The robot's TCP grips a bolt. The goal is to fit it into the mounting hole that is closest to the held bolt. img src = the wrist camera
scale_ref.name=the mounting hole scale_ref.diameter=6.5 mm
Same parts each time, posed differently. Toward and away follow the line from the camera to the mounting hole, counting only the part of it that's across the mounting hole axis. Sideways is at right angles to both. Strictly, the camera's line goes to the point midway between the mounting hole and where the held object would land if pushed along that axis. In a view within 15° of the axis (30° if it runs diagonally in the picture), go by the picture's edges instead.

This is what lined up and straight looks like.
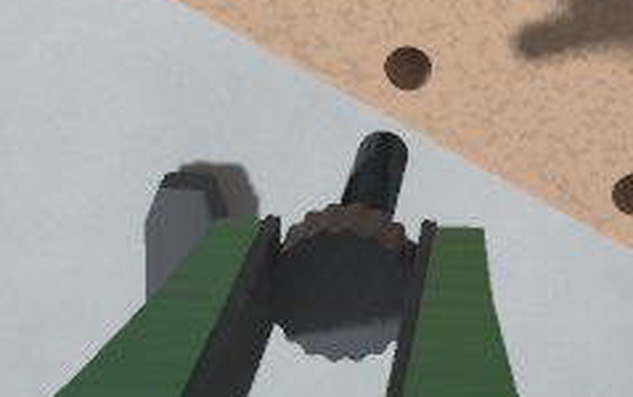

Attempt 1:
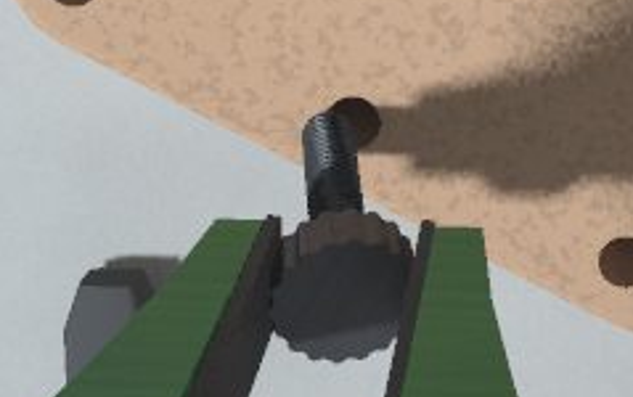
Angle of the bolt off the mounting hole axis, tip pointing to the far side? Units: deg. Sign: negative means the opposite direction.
-6
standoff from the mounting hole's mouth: 1.0 mm

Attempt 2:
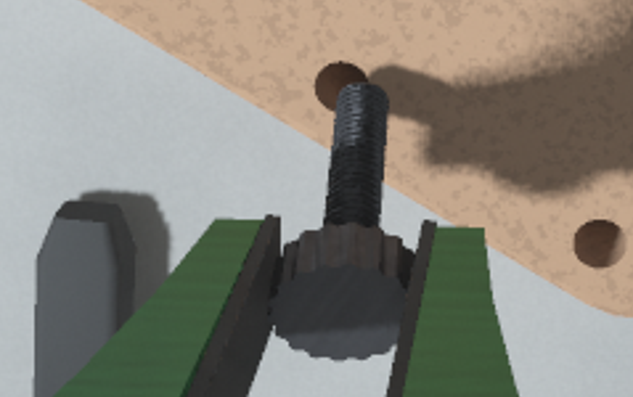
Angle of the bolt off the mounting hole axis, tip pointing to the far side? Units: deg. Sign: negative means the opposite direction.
-18
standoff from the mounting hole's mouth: 2.9 mm

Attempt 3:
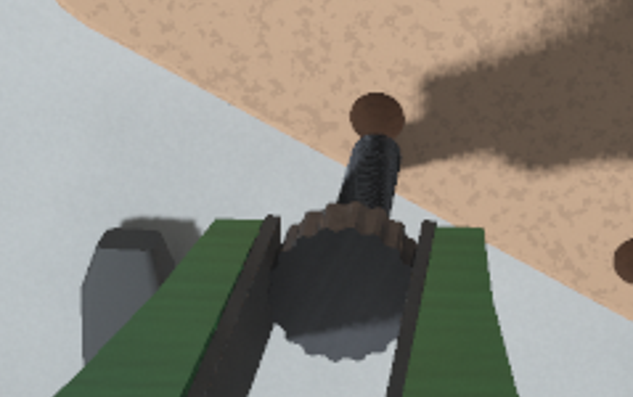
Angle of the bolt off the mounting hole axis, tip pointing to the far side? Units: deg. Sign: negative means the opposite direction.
1
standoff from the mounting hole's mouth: 1.0 mm

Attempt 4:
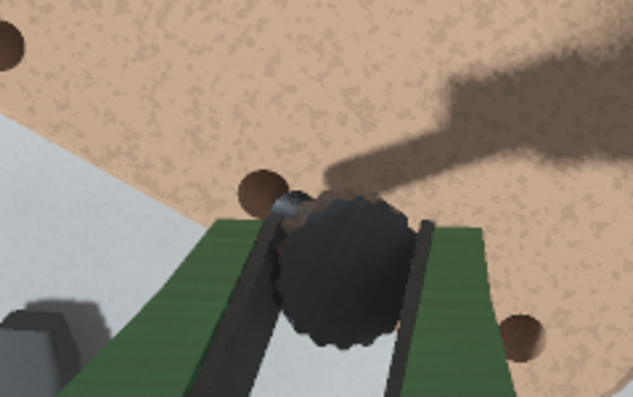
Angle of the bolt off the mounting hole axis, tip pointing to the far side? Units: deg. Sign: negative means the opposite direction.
22
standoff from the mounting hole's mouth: 6.3 mm

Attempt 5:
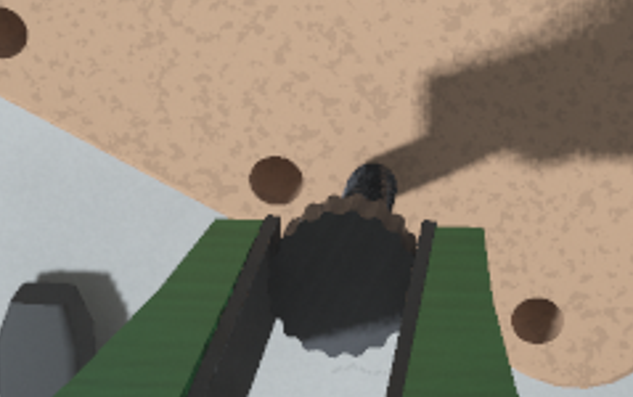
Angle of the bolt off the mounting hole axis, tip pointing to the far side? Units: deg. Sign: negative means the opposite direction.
11
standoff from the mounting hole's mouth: 1.6 mm

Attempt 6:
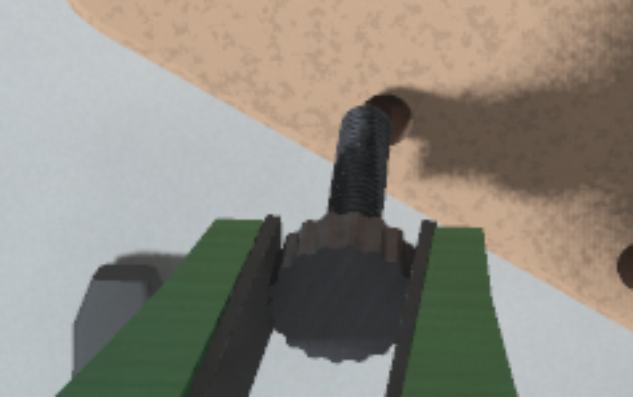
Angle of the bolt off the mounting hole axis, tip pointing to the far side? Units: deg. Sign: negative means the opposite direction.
-16
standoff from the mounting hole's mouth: 4.0 mm

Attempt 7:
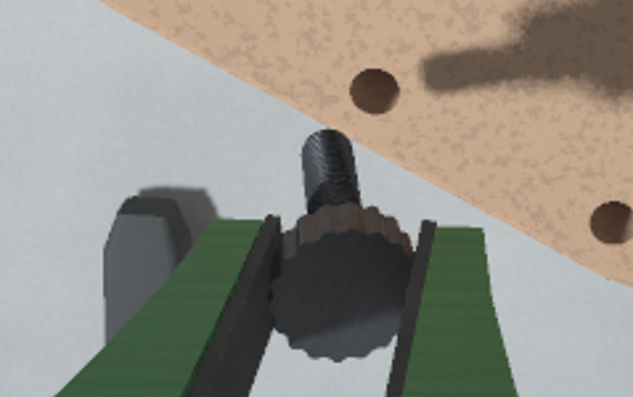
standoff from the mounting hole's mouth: 16.4 mm
